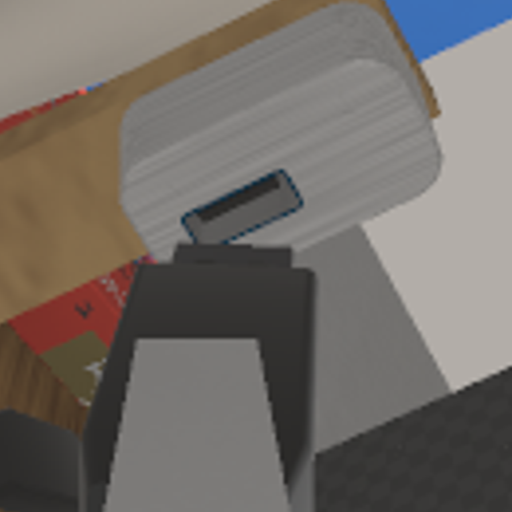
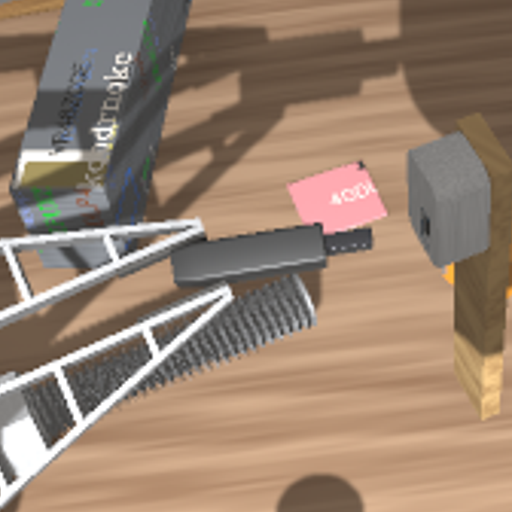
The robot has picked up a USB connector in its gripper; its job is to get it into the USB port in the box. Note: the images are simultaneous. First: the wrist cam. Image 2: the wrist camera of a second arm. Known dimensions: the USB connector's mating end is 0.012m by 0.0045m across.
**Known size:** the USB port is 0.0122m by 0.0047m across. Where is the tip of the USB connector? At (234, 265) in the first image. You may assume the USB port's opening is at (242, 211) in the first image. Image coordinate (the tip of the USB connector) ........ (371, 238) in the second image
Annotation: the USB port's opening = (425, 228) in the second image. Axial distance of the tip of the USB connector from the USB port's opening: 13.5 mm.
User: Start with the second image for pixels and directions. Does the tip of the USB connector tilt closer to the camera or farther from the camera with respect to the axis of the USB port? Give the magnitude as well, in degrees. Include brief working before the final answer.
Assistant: If it were straight, the USB connector would be seen about 79° from end-on
It's seen about 87° from end-on
Its back end leans 87 - 79 = 8° farther from the camera, so its tip points closer to the camera
So: closer, 8°
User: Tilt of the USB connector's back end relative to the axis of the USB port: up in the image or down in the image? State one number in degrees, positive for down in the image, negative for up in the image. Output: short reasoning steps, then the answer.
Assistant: Tip at (371, 238)
50 mm back along its center line: (177, 269)
If it were straight, that would be at (189, 313)
The difference has a component of 45.5 px up in the image
At about 3.97 px/mm, that's 45.5 / 3.97 = 11.5 mm
Its back end leans asin(11.5 / 50) = 13° that way, so its tip points down in the image
So: -13
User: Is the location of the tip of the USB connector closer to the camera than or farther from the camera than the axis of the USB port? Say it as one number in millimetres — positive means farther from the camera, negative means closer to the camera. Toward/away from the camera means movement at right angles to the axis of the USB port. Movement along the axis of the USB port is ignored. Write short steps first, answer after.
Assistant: The second image: tip at (371, 238), USB port at (425, 228)
The first image: tip at (234, 265), USB port at (242, 211)
Let g be the gap along the axis, d the offset away from the second image's camera, and s the offset downward in the second image
s ≈ -2.7 mm
In the second image it looks 13.6 mm out along the axis: 0.97 g + 0.24 d = 13.6
In the first image it looks -1.4 mm across the axis (right is positive): -0.98 d - 0.19 s = -1.4
Solving: g = 13.5 mm, d = 2.0 mm
So: +2.0
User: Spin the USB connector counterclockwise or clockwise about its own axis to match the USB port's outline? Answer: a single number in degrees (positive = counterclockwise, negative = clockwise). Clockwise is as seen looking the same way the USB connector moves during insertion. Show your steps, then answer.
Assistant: Across its tip, its midline runs from (370, 229) to (373, 246)
Matched to the USB port, that would run from (370, 231) to (373, 245)
So it's rolled about 28° clockwise
So: +28
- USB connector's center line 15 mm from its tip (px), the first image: (223, 327)
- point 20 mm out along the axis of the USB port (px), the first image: (254, 329)
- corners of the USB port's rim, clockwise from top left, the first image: (183, 218), (282, 171), (301, 204), (203, 250)
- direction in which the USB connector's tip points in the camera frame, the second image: [0.98, -0.16, 0.10]
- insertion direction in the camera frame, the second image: [0.90, -0.39, 0.22]
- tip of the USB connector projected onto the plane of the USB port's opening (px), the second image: (419, 219)
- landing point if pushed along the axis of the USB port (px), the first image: (227, 189)
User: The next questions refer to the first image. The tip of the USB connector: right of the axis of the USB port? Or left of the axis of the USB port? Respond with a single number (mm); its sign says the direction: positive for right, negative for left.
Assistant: -1.4
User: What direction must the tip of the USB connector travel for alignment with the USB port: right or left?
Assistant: right
